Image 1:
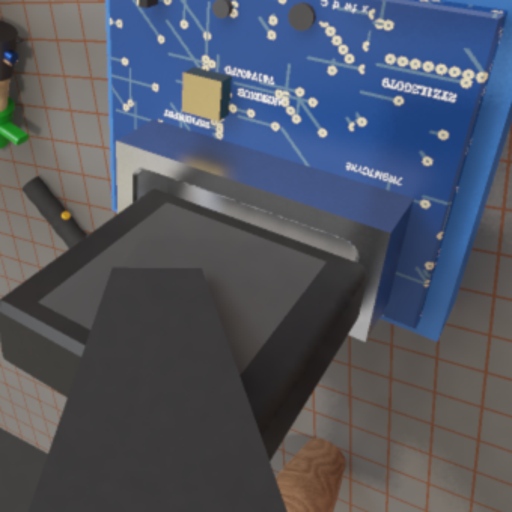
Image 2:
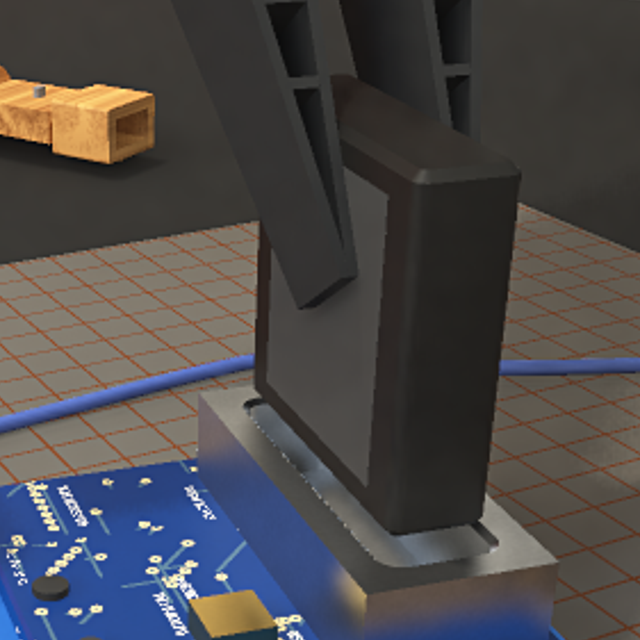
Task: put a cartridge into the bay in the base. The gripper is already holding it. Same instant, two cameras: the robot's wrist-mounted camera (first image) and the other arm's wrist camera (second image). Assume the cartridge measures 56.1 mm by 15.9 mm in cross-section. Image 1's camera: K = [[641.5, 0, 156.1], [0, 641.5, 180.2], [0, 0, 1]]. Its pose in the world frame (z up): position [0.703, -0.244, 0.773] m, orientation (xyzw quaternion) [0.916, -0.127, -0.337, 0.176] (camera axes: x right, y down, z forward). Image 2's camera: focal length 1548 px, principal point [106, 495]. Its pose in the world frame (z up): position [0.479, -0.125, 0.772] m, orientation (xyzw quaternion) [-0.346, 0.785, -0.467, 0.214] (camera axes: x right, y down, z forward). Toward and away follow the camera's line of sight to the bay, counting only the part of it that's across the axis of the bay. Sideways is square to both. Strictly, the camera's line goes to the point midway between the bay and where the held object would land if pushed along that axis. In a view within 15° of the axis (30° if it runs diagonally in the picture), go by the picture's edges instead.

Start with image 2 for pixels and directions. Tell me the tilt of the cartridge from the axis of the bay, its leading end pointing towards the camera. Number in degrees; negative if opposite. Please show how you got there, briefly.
If it were straight, the cartridge would be seen about 64° from end-on
It's seen about 64° from end-on
Its rear end leans 64 - 64 = 0°
Final answer: 0
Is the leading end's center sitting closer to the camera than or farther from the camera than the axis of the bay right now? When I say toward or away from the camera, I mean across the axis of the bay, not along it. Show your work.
Image 2: leading end at [358, 453], bay at [359, 468]
Image 1: leading end at [248, 248], bay at [232, 235]
Let g be the gap along the axis, d the offset away from image 2's camera, and s the offset to the right in image 2
s ≈ -0.5 mm
In image 2 it looks 2.4 mm out along the axis: 0.89 g + 0.45 d = 2.4
In image 1 it looks 4.8 mm across the axis (down is positive): 0.99 d + 0.12 s = 4.8
Solving: g = 0.2 mm, d = 4.9 mm
Final answer: farther
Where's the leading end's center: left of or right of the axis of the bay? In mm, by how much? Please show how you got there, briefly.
Leading end at [358, 453], bay at [359, 468]
Gap along the axis ≈ 0.2 mm
Pushed straight in, it lands at [357, 454]
Its miss has a component of 2.9 px left
Scale that way ≈ 6.38 px/mm
Offset = 2.9 / 6.38 = 0.5 mm
Final answer: 0.5 mm left
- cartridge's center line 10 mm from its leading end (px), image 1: [228, 269]
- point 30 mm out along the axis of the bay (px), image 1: [161, 303]
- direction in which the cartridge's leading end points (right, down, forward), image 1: [0.57, -0.41, 0.71]
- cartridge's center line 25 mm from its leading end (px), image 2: [368, 306]
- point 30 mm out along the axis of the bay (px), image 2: [373, 288]
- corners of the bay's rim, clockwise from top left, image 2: [243, 402], [337, 389], [500, 548], [387, 566]
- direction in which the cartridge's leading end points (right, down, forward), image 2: [0.01, 0.88, 0.47]
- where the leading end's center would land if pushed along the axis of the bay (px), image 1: [249, 247]
